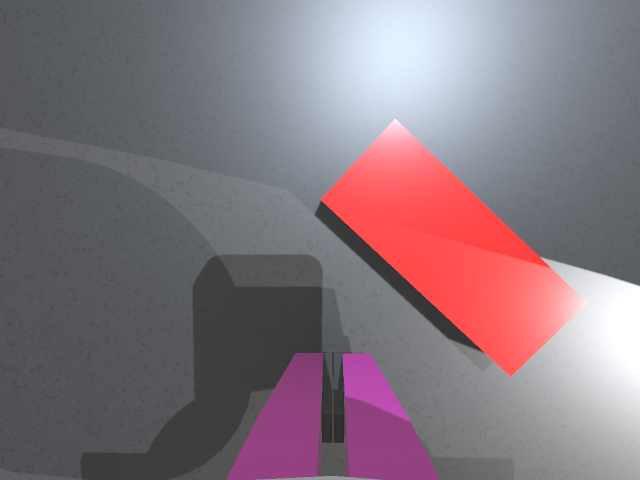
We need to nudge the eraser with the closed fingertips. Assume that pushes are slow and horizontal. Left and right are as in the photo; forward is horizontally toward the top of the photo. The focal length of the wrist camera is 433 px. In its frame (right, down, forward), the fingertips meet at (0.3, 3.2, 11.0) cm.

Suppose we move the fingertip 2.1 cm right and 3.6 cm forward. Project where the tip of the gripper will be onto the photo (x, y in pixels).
(420, 225)

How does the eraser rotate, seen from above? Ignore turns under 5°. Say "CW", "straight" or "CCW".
CW
